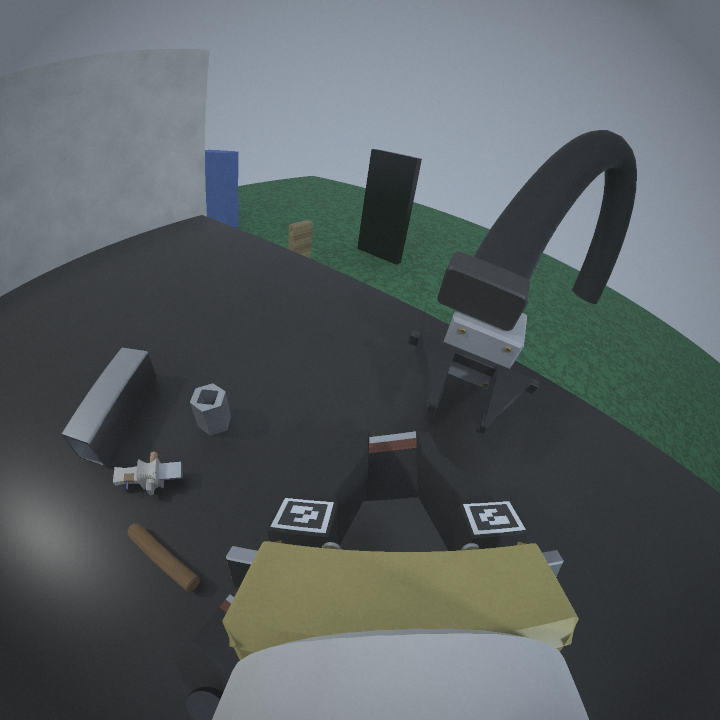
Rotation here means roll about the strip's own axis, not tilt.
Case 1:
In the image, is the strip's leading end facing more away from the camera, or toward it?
away
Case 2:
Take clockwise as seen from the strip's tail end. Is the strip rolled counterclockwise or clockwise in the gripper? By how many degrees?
counterclockwise, 15°
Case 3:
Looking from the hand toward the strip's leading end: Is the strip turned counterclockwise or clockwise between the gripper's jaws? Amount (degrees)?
counterclockwise, 15°
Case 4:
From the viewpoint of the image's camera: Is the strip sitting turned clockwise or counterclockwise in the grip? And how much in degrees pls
counterclockwise, 15°
